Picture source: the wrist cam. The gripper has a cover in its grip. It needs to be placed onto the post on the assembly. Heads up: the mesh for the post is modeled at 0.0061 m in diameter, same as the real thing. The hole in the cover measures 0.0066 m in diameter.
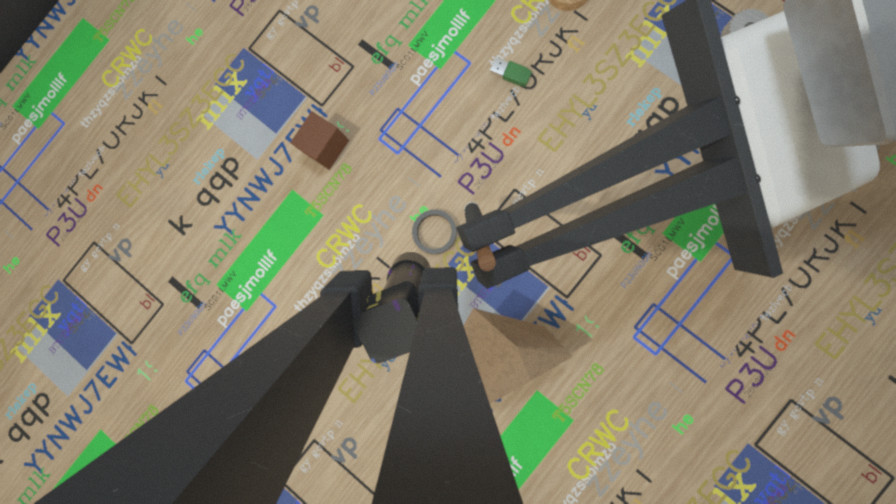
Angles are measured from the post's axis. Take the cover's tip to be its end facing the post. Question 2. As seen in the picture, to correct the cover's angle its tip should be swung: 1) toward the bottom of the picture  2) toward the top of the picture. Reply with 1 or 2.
1
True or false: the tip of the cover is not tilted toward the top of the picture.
False
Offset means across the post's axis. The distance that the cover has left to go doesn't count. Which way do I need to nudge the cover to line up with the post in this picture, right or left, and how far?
Right, 28 mm
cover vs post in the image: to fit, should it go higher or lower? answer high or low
high
